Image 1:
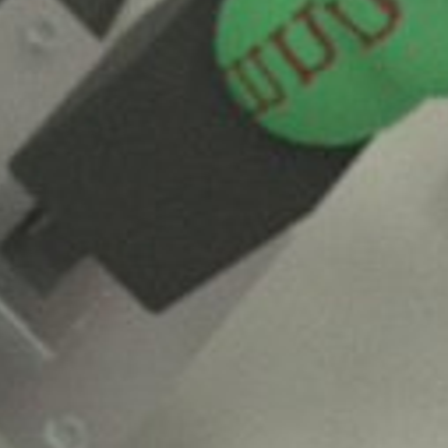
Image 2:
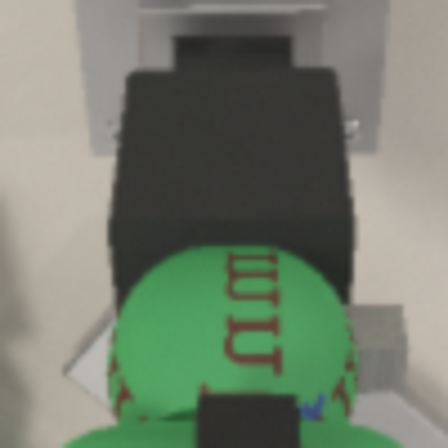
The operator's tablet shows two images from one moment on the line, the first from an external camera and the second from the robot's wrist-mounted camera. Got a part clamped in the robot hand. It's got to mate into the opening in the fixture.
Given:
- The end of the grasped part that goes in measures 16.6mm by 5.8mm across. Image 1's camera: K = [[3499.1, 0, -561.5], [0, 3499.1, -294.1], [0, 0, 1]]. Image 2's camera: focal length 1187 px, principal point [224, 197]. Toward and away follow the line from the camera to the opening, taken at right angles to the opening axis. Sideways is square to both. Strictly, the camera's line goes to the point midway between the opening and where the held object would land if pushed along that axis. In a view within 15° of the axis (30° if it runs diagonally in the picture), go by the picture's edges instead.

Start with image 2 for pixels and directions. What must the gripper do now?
It's lined up and straight, so push it straight in.
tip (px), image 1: [79, 213]
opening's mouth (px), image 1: [65, 222]
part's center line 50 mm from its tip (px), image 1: [301, 49]
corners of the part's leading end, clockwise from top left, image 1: [99, 154], [133, 188], [59, 274], [24, 239]
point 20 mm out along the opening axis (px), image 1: [148, 163]
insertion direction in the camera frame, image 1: [-0.31, 0.45, 0.84]
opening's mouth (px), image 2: [233, 58]
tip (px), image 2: [233, 70]
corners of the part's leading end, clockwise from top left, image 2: [181, 56], [284, 55], [284, 84], [182, 86]
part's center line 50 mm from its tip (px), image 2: [232, 297]
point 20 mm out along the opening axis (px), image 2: [232, 135]
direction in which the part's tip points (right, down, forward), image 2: [0.01, -0.63, 0.77]
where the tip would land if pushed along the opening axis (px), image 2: [233, 58]
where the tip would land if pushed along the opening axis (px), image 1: [66, 223]
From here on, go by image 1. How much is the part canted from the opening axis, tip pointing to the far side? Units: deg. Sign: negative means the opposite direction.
0
